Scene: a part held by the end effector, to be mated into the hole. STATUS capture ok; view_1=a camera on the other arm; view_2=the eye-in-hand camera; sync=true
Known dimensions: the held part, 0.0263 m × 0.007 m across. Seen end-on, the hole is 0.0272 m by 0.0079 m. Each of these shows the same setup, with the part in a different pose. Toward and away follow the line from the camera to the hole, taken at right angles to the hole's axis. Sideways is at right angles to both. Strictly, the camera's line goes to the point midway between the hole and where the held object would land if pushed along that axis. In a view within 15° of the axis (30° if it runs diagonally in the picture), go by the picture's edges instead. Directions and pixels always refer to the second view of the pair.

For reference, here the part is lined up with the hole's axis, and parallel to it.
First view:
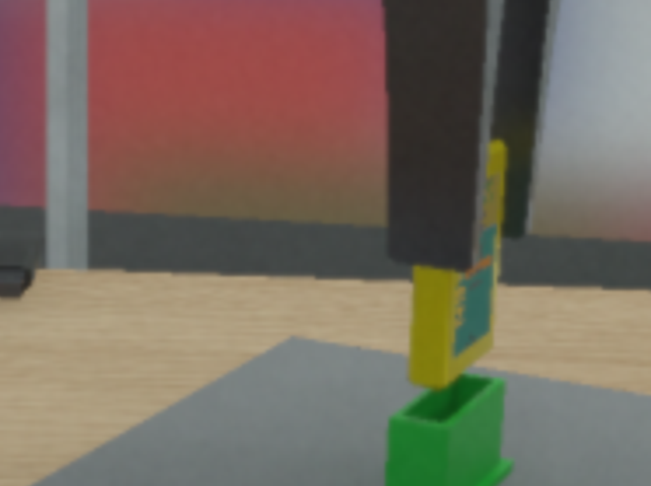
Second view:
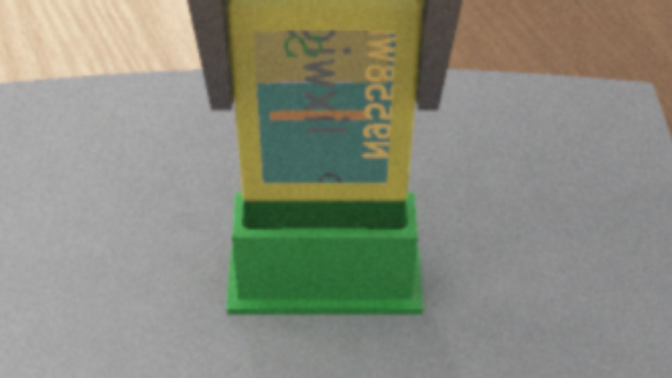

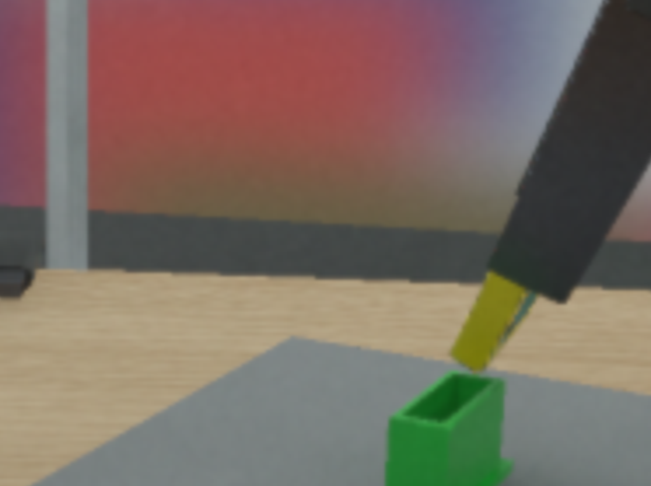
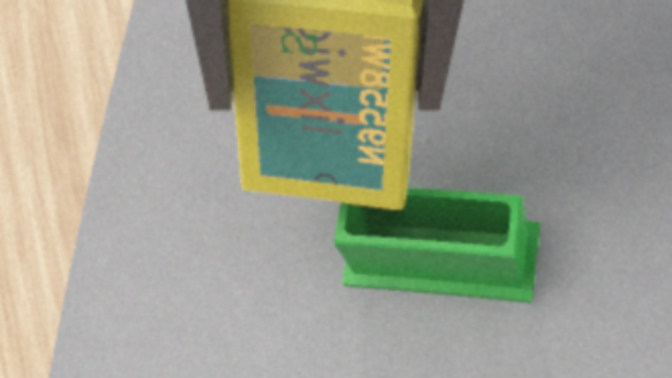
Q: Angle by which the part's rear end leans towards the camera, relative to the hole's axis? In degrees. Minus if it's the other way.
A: -16
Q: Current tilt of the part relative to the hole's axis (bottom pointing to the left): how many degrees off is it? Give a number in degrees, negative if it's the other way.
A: 21
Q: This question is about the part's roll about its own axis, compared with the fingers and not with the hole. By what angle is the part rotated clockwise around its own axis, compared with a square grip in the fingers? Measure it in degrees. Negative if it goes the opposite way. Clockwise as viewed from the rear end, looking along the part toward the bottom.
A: 11
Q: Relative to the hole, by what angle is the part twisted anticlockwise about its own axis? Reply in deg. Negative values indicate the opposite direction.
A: 1
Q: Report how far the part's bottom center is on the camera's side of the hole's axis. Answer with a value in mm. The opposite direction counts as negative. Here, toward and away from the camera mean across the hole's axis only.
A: -9.6
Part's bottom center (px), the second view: x=324, y=190
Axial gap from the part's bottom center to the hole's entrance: 6.7 mm

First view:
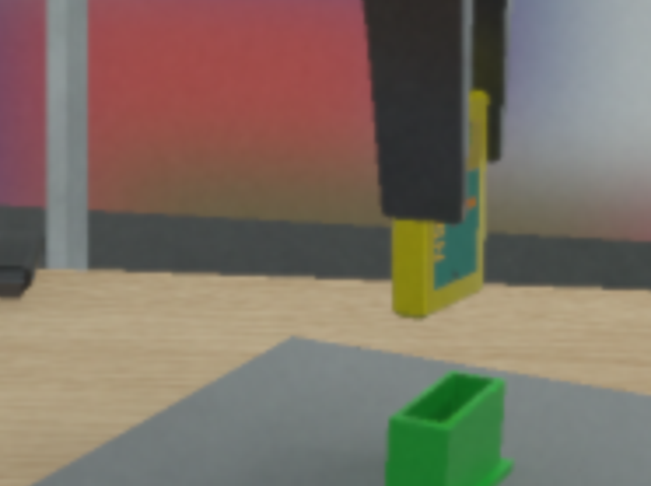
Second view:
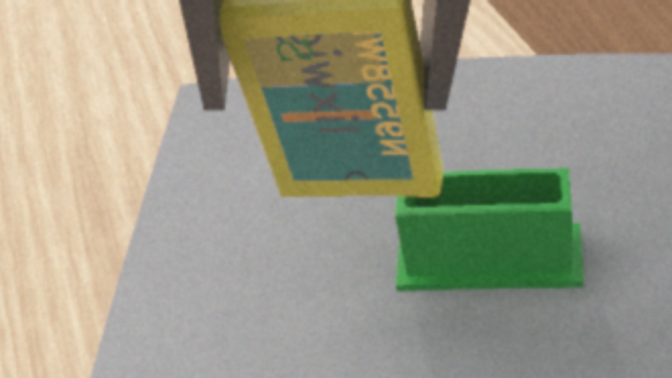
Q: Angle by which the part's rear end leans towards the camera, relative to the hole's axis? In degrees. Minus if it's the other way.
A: 2
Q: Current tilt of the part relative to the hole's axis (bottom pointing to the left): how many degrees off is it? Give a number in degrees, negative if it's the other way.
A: -1
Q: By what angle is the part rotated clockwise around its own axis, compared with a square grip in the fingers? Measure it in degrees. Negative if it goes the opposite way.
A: 11
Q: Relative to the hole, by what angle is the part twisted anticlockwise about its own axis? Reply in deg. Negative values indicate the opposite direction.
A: -5
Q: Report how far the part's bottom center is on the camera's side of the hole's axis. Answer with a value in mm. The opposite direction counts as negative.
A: 6.6
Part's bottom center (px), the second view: x=362, y=186
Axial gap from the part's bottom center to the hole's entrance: 10.9 mm

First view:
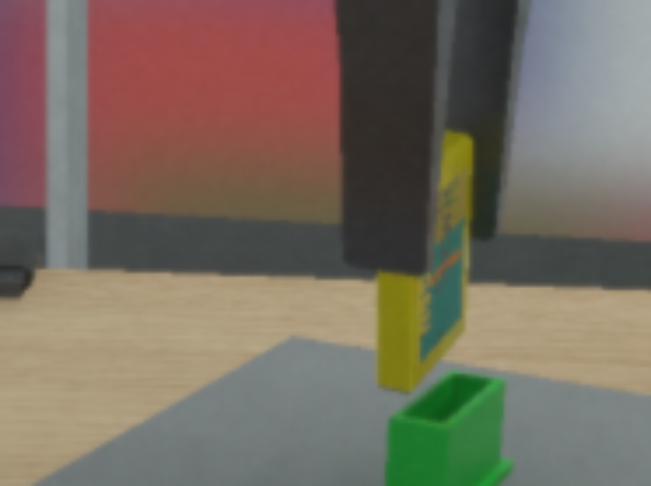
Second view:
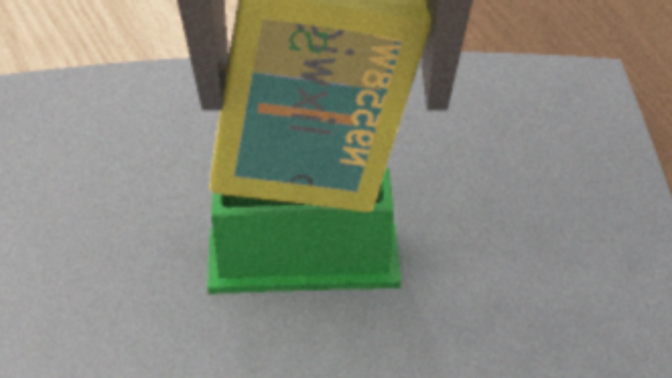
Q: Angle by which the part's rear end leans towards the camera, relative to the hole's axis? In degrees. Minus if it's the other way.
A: -2
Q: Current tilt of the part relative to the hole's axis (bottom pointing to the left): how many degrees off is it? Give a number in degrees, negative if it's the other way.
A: 11
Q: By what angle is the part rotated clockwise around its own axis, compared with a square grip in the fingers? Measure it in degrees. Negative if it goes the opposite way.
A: -1
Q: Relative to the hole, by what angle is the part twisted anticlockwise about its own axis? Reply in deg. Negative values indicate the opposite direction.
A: -1
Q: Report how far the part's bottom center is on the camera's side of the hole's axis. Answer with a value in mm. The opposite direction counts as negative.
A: 6.1
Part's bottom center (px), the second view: x=290, y=192
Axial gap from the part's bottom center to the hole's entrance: 5.0 mm
